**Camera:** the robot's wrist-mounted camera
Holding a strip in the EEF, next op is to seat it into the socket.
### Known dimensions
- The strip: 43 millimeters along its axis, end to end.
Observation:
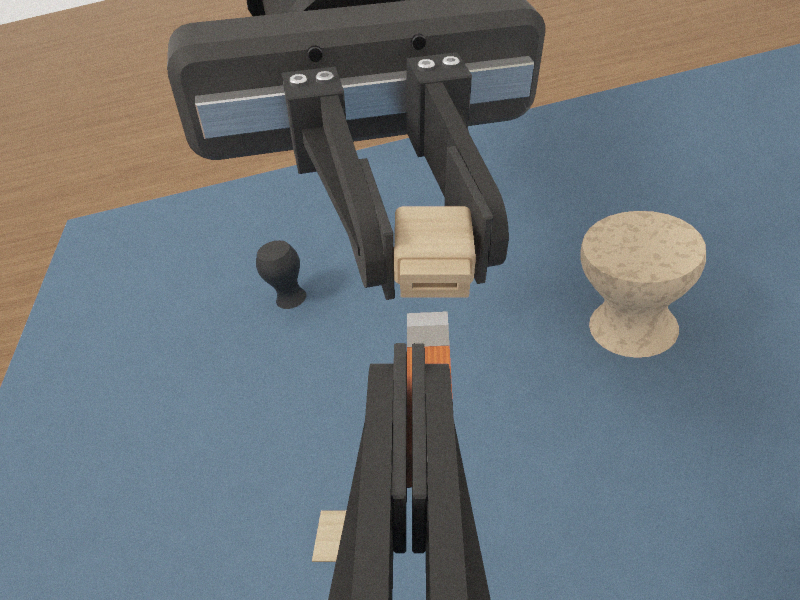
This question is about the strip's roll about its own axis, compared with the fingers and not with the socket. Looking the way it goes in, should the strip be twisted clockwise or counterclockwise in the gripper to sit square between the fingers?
It should be twisted clockwise in the gripper.
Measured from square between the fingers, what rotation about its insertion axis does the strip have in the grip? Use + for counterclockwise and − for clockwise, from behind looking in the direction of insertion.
4°
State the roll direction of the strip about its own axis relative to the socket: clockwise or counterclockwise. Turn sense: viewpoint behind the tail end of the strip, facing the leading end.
counterclockwise
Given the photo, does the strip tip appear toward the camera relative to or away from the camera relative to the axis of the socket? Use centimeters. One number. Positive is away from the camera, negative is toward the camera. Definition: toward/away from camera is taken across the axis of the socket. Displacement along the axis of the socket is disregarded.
0.2
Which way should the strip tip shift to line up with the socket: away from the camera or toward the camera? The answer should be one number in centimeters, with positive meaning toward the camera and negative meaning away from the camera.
0.2
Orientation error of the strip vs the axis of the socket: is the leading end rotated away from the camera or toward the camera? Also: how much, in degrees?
0°
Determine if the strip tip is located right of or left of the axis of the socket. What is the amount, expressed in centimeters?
0.2 cm left
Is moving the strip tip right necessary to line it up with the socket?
yes
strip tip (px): (427, 313)
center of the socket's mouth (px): (435, 286)
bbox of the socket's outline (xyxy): [413, 283, 457, 288]
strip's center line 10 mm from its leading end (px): (428, 347)
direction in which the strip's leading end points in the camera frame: [0.01, -0.72, 0.69]
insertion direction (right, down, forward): [0.01, -0.72, 0.69]
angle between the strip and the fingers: 0°
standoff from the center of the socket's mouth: 0.7 cm
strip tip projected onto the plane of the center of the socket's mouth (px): (426, 292)
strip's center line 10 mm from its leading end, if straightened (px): (428, 347)
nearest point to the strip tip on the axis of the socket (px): (435, 306)
